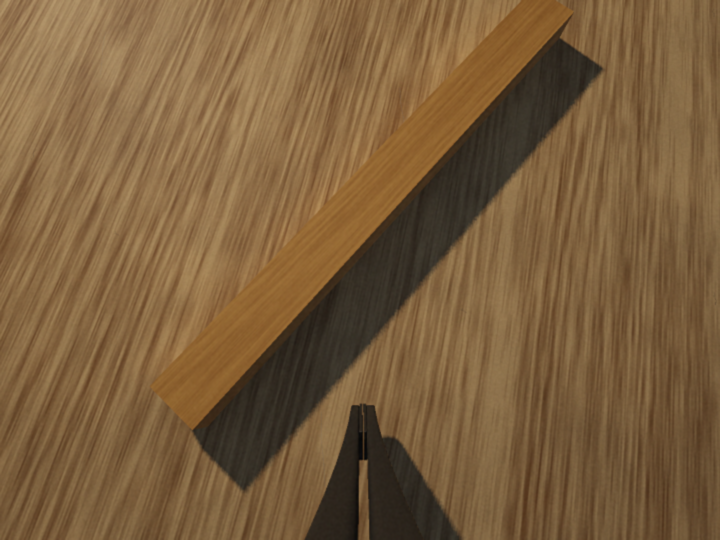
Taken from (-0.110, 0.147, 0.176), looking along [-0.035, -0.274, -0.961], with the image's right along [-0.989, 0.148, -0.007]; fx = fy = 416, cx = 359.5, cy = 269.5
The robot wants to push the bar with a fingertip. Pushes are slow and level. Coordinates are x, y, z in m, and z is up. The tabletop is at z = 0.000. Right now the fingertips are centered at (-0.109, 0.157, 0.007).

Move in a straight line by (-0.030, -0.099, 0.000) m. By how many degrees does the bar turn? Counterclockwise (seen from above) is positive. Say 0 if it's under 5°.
0
